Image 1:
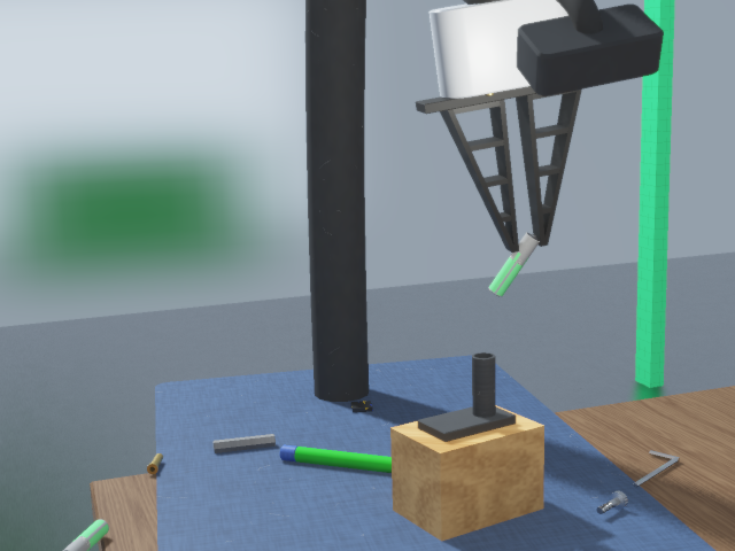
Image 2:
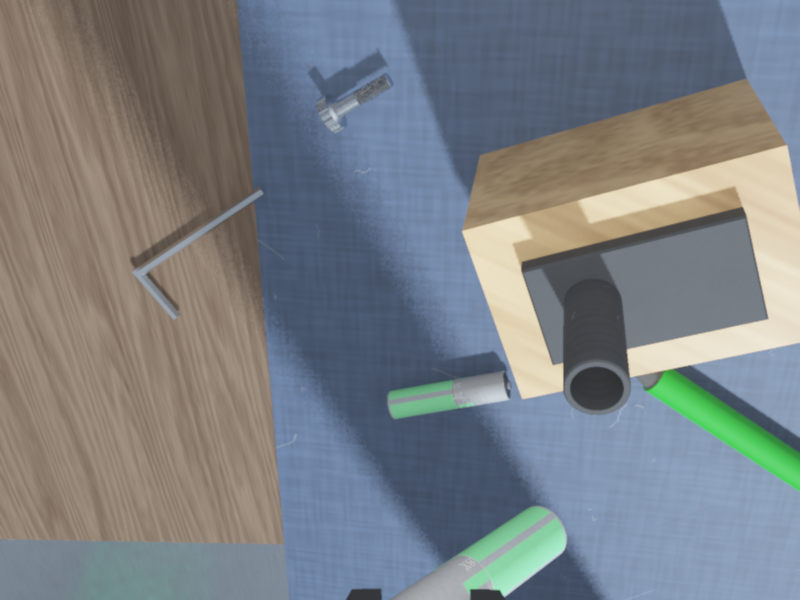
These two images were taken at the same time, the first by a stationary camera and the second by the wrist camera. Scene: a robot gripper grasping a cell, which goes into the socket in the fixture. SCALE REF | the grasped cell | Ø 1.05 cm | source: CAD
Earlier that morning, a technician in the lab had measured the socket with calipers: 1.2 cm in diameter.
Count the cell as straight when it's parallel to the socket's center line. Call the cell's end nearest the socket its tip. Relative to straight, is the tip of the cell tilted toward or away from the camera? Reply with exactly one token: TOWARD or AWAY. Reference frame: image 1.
AWAY

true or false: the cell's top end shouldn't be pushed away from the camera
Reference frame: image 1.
false

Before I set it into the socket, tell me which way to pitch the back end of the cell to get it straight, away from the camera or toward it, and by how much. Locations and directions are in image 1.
Away from the camera by 3°

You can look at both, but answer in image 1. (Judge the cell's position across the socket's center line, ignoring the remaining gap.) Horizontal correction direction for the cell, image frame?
left

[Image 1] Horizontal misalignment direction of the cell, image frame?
right

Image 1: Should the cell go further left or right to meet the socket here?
left

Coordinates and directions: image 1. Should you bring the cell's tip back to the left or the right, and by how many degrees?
The right, 34°

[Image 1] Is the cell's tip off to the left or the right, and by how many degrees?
The left, 34°

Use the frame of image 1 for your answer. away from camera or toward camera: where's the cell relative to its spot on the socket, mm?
away from camera, 10 mm
